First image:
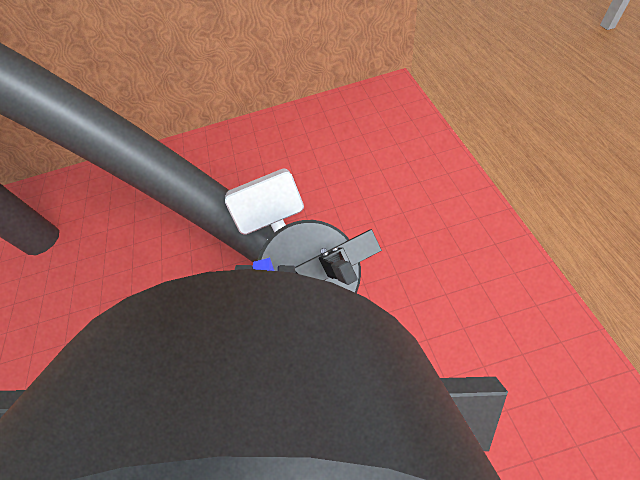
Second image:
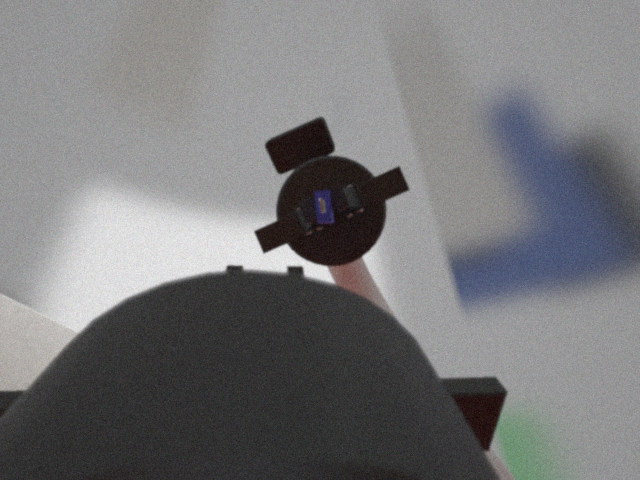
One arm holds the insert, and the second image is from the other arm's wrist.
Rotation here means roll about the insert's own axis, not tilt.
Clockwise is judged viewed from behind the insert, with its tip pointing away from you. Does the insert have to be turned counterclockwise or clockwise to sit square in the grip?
Clockwise
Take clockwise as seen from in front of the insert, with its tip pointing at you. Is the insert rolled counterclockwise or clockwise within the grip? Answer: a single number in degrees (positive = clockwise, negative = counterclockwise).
17.3
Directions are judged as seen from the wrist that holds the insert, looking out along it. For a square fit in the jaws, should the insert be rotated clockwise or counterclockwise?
Clockwise
